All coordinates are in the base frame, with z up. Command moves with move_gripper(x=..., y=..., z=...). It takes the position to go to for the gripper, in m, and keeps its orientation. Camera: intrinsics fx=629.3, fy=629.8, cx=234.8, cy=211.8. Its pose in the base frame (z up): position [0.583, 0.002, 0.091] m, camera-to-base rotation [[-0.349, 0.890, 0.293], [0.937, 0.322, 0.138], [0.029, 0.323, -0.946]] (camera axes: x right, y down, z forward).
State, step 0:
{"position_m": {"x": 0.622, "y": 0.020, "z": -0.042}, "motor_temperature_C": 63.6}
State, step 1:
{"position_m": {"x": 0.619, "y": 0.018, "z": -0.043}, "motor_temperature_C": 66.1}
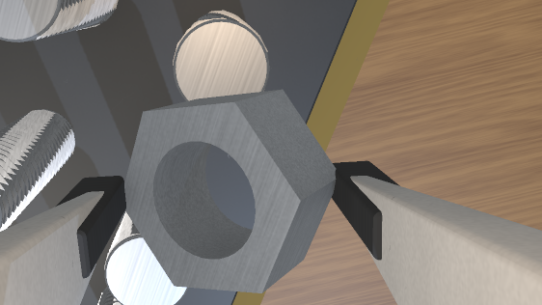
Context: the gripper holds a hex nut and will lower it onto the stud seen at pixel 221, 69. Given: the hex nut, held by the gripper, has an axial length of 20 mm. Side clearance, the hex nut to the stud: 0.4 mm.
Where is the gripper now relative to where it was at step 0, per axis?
{"x": -0.003, "y": -0.002, "z": -0.001}
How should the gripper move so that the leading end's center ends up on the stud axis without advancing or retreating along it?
move_gripper(x=0.600, y=0.004, z=-0.043)
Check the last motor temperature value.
66.1 C
